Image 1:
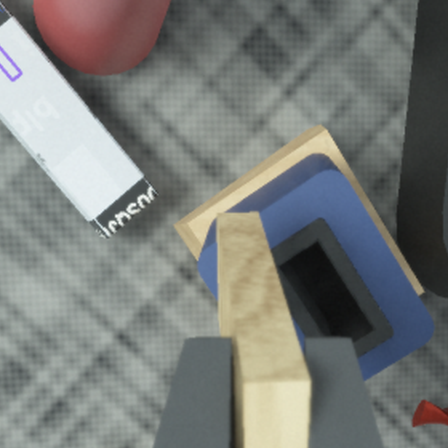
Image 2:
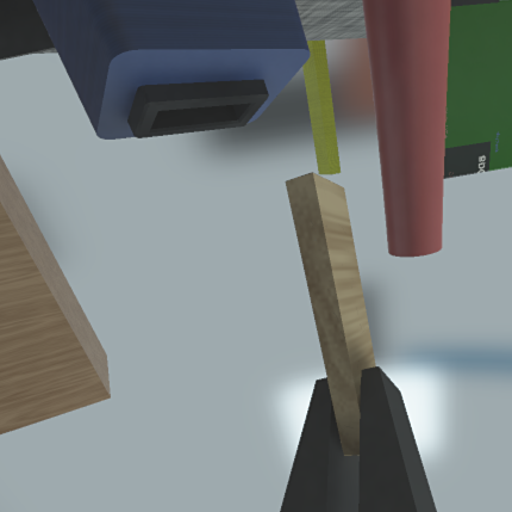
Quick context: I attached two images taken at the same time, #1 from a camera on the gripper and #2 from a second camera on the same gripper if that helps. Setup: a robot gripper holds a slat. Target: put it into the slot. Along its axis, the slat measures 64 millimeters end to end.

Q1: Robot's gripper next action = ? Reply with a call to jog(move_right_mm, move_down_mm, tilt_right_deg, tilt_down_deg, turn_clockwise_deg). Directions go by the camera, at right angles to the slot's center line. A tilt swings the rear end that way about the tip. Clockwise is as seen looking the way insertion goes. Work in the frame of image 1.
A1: jog(16.1, 9.5, -5, -7, -33)
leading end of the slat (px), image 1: x=237, y=267
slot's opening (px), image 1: x=327, y=299
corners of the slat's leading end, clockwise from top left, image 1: x=216, y=212, x=258, y=211, x=258, y=318, x=218, y=319
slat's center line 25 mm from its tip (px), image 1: x=249, y=323
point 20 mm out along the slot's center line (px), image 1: x=334, y=326
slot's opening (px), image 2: x=203, y=117
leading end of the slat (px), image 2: x=316, y=184
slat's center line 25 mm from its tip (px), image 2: x=338, y=295
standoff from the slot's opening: 18.0 mm
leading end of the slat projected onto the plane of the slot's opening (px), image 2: x=287, y=92
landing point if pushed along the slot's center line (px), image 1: x=240, y=248
